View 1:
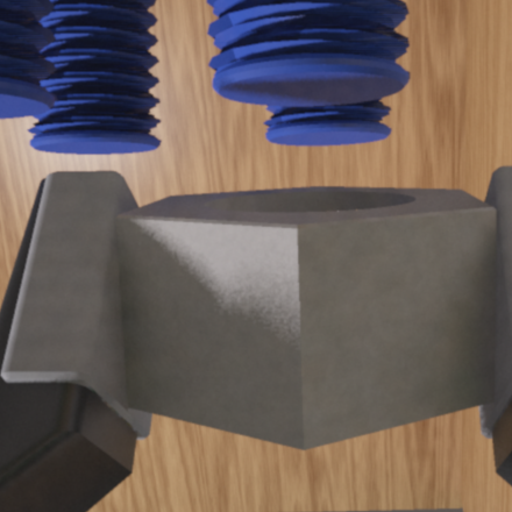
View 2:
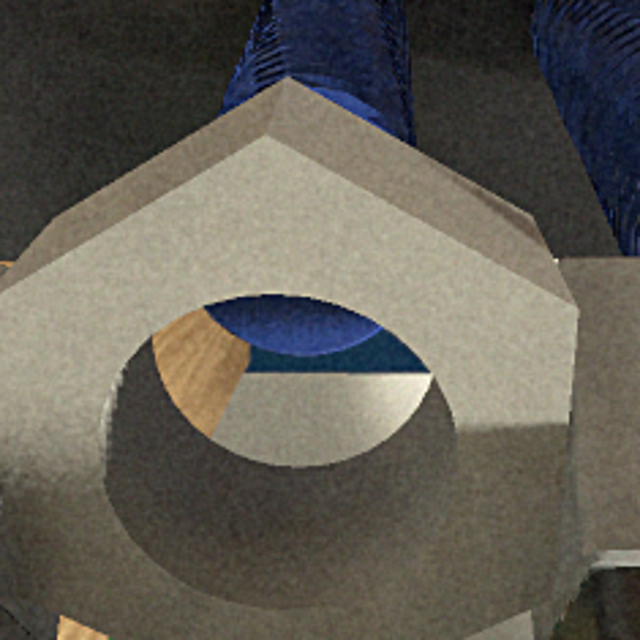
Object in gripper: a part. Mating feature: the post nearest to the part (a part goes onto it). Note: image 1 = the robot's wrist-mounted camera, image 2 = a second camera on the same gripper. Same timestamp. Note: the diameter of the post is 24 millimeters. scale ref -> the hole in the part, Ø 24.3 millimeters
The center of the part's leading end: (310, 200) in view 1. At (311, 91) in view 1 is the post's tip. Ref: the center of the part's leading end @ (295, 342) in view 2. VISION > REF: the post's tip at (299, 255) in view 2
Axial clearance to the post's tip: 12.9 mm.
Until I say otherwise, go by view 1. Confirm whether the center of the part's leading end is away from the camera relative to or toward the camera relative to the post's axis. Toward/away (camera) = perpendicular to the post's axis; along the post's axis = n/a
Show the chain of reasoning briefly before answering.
View 1: leading end at (310, 200), post at (311, 91)
View 2: leading end at (295, 342), post at (299, 255)
Let g be the gap along the axis, d the offset away from view 1's camera, and s the offset to the right in view 1
s ≈ -0.6 mm
In view 1 it looks 12.4 mm out along the axis: 0.98 g + 0.18 d = 12.4
In view 2 it looks 7.3 mm out along the axis: 0.45 g - 0.89 d + 0.1 s = 7.3
Solving: g = 13.0 mm, d = -1.7 mm
=> Toward
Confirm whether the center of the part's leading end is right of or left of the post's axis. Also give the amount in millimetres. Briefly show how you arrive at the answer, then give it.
Leading end at (310, 200), post at (311, 91)
Gap along the axis ≈ 12.9 mm
Pushed straight on, it lands at (306, 88)
Its miss has a component of 4.7 px left
Scale that way ≈ 8.57 px/mm
Offset = 4.7 / 8.57 = 0.5 mm
=> Left, 0.5 mm
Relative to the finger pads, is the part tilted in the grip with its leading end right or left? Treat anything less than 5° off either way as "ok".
ok
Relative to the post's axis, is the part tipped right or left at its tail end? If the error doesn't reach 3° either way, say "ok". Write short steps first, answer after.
Leading end at (310, 200)
20 mm back along its center line: (315, 367)
If it were straight, that would be at (317, 372)
The difference has a component of 1.6 px left
At about 8.51 px/mm, that's 1.6 / 8.51 = 0.2 mm
Its tail end leans asin(0.2 / 20) = 1° that way, so its leading end points right
=> ok
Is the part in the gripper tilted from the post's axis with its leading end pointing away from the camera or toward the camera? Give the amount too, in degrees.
Toward, 7°
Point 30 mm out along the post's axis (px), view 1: (320, 345)
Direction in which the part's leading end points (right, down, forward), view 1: [-0.02, -0.99, -0.14]
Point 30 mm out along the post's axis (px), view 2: (271, 444)
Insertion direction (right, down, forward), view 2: [0.04, -0.52, 0.85]
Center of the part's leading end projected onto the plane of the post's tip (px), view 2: (304, 272)
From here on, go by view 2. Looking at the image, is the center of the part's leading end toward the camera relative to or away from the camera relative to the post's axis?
Away
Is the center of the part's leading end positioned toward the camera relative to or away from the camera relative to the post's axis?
Away
